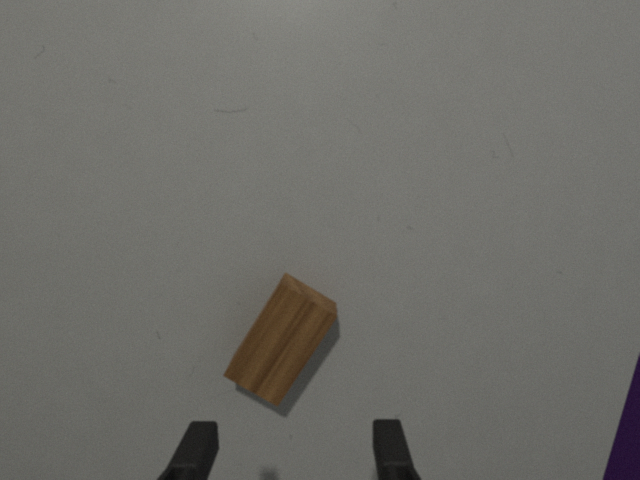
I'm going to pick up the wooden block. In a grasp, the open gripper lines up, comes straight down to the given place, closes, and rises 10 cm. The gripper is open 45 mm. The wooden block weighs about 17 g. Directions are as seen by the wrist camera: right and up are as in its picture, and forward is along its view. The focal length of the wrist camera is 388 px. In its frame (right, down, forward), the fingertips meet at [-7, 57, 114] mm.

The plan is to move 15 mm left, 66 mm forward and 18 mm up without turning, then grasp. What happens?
A finger hits the wooden block on the way in.
